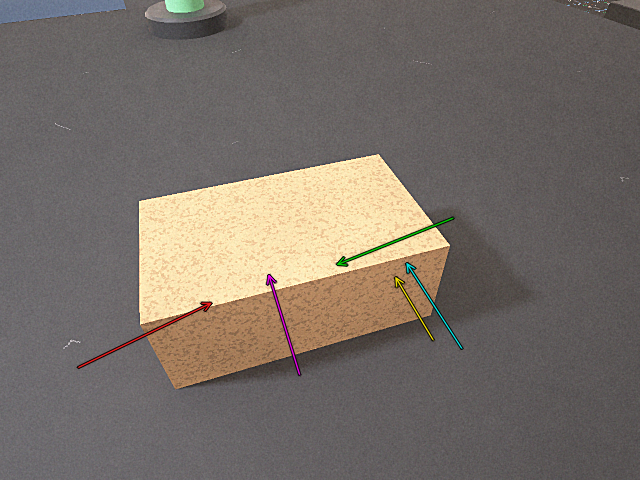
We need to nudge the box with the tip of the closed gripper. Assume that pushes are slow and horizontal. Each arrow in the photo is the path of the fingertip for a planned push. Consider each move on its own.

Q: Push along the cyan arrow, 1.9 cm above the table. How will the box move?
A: It slides, and turns counterclockwise by about 15° (seen from above).

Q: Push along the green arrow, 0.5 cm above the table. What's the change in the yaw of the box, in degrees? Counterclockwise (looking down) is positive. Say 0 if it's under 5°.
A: 0

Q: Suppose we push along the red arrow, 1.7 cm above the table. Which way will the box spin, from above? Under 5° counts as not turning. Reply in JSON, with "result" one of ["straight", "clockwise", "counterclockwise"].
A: {"result": "straight"}
